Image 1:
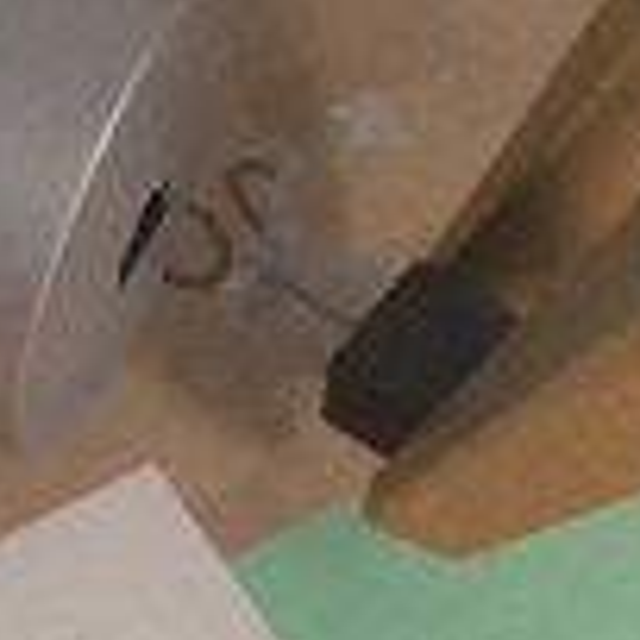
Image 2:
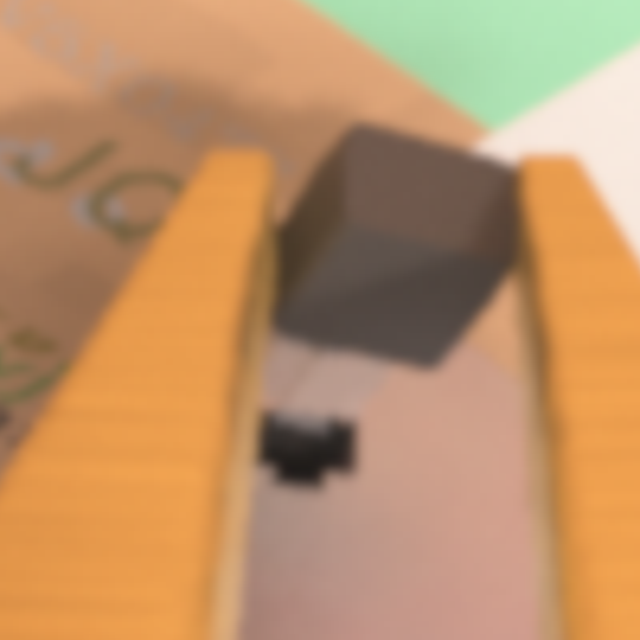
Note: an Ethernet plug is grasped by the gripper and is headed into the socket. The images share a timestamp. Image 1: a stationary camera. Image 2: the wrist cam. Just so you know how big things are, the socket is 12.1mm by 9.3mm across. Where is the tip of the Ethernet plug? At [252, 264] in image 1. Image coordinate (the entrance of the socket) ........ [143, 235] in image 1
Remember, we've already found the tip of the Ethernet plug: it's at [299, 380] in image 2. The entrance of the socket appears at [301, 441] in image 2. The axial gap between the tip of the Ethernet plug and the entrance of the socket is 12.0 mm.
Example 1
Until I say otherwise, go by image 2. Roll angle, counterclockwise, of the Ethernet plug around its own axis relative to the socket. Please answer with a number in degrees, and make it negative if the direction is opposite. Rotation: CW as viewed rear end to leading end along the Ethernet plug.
+1
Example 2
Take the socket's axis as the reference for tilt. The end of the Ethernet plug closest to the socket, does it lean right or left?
It leans left.
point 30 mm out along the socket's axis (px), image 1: [401, 340]
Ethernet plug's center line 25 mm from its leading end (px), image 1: [448, 386]
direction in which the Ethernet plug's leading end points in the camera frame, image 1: [-0.78, -0.51, 0.36]
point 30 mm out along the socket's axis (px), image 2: [349, 282]
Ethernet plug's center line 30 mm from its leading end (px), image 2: [417, 216]
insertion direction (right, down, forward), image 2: [-0.21, 0.68, 0.70]
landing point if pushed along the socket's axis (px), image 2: [282, 438]
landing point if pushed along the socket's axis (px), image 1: [150, 222]
